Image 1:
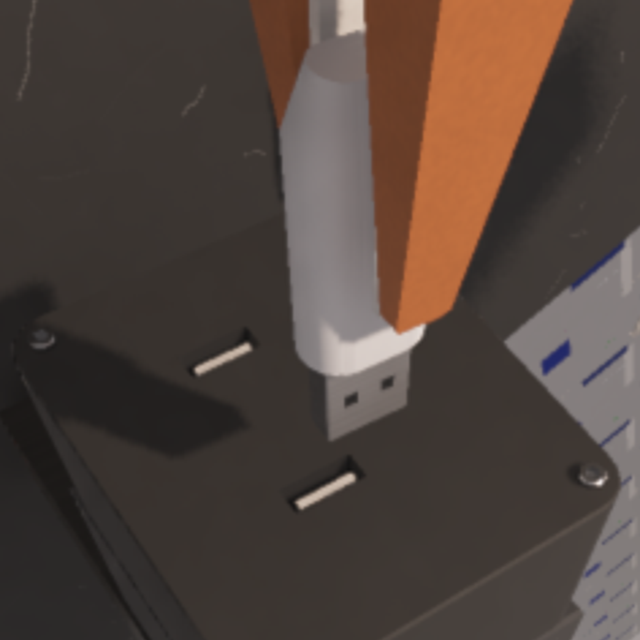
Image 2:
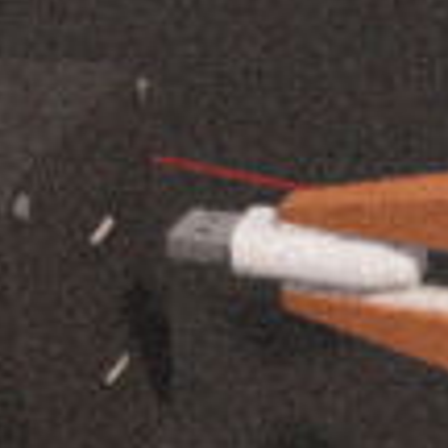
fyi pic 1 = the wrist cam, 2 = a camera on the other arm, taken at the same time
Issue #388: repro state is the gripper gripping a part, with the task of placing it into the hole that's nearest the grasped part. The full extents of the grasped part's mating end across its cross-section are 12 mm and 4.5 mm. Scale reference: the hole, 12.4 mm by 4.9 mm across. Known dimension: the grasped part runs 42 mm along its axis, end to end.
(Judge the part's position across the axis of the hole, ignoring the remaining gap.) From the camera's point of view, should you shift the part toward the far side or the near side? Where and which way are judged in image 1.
The far side
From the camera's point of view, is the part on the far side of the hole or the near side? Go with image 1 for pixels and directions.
The near side
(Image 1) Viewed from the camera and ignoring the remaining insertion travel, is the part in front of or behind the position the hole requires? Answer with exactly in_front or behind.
in_front
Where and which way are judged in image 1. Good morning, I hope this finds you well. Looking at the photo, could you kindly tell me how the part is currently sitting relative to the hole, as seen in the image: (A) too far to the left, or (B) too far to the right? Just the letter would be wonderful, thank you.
B
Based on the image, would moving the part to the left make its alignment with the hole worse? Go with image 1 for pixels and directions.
No
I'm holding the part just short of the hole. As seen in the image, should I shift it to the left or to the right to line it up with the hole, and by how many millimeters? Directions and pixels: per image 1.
To the left, 5.3 mm
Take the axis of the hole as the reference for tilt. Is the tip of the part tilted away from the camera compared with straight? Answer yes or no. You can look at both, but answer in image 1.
no
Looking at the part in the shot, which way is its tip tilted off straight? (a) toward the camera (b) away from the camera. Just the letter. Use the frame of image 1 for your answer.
a
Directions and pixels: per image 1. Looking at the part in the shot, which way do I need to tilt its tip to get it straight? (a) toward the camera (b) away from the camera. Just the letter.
b
